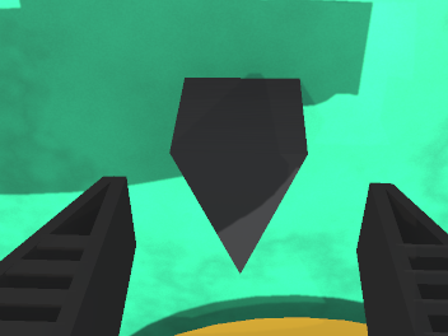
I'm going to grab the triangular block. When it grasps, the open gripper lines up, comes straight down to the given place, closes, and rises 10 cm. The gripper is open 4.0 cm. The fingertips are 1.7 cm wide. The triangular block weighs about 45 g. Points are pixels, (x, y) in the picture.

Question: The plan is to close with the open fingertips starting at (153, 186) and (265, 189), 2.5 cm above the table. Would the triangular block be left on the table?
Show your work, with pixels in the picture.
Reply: Way in: a finger hits the triangular block at (274, 206).
Answer: Yes.
